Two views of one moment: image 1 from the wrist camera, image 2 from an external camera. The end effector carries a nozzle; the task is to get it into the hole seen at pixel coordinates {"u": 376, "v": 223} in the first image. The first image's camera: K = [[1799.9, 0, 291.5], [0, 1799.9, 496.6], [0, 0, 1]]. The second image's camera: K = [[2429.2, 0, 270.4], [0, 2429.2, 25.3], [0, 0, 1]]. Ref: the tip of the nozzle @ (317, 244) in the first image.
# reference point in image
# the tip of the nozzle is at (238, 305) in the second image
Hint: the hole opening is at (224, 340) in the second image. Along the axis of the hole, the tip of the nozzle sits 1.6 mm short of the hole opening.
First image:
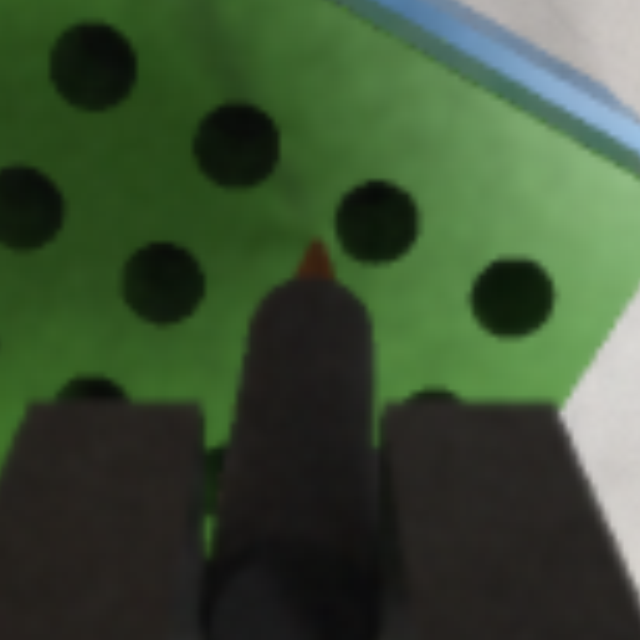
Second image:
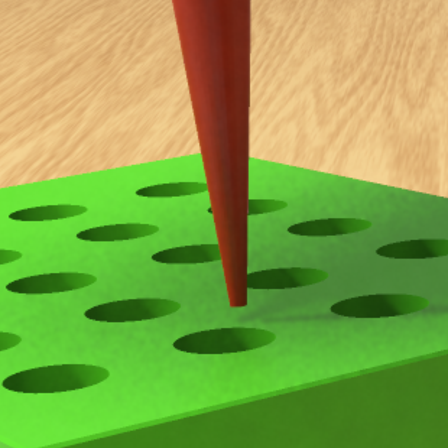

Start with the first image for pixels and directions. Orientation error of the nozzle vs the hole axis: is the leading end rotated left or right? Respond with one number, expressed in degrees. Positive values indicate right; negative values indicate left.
2
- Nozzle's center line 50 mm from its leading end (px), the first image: (306, 400)
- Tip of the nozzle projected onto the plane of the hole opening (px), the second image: (239, 322)
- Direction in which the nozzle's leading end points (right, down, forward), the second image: [0.09, 0.99, 0.07]

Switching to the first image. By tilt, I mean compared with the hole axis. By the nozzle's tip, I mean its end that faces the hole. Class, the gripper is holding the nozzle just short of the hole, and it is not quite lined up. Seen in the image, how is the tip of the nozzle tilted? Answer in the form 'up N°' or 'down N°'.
up 2°

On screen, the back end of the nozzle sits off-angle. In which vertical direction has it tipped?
Down
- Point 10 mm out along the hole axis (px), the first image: (381, 244)
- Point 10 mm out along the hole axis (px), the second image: (216, 234)

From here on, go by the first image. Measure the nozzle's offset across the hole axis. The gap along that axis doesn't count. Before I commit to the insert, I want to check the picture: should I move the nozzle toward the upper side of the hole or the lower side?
Move it toward the upper side in the picture.

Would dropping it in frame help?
No
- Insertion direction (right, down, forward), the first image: [0.00, -0.36, 0.93]
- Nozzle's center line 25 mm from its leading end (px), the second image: (215, 43)
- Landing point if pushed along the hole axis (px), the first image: (317, 241)

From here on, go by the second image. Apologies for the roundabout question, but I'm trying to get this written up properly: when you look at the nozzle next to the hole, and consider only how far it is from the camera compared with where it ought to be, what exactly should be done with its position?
Move it closer to the camera

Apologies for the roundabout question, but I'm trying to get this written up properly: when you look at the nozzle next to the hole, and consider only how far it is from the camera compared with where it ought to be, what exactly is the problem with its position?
It's too far from the camera
